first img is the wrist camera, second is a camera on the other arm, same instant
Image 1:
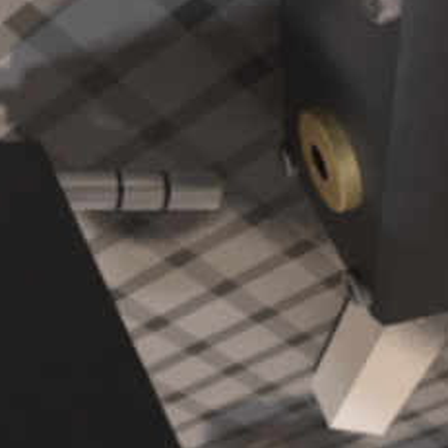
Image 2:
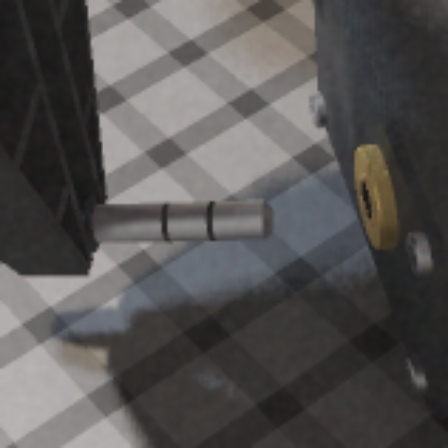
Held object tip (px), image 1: (219, 189)
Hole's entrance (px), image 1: (319, 161)
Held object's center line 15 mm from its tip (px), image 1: (128, 190)
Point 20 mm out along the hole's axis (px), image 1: (194, 196)
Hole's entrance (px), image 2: (366, 199)
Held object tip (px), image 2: (271, 219)
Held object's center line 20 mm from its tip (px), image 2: (151, 222)
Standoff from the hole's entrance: 16 mm
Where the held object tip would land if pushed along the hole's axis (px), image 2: (366, 199)
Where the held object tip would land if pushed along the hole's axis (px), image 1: (319, 161)

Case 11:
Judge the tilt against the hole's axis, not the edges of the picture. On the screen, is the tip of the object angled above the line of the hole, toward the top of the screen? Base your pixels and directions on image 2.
No

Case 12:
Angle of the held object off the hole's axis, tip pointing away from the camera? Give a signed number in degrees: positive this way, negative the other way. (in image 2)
-17

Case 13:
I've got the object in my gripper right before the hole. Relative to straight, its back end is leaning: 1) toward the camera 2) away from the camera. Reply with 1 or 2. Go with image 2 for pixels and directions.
2
